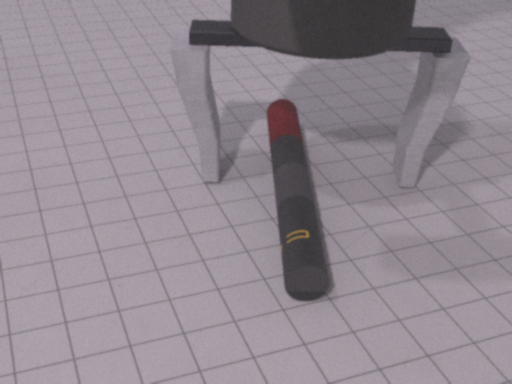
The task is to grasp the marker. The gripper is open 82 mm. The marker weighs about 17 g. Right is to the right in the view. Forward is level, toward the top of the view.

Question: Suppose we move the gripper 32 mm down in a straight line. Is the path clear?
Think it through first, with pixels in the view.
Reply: Path of the gripper's tip: (307, 172) to (303, 229)
Height above the table: 2 mm to -30 mm
After 3 mm, a finger hits the table at (217, 186).
Answer: No
